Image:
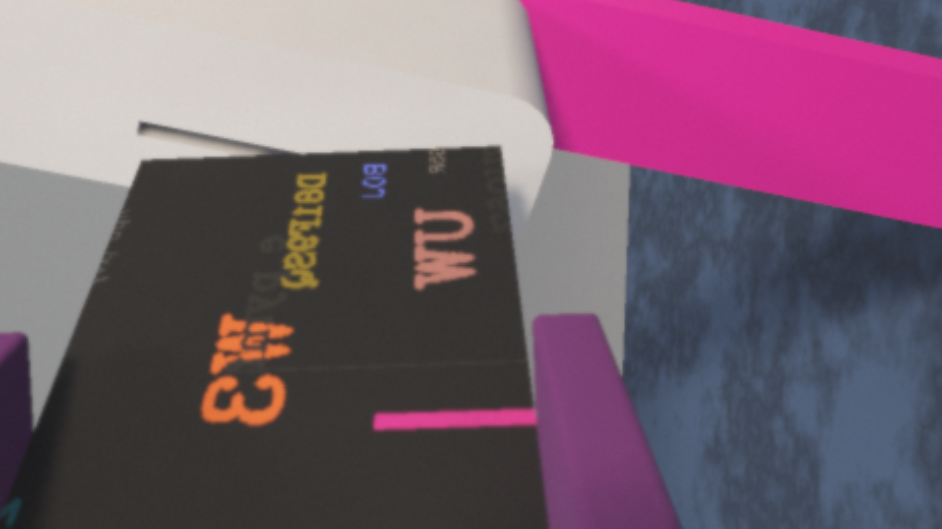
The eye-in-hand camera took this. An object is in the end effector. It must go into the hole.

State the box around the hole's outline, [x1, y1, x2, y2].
[136, 120, 480, 202]

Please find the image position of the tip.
(320, 154)

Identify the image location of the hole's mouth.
(310, 162)

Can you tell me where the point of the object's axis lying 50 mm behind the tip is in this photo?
(280, 447)

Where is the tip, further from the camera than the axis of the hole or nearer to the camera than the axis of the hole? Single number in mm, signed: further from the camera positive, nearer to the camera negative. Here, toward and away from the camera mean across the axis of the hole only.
-8.4

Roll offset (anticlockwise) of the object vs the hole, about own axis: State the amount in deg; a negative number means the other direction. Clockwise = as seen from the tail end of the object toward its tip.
16

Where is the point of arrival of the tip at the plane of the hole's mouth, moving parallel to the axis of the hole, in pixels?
(325, 120)
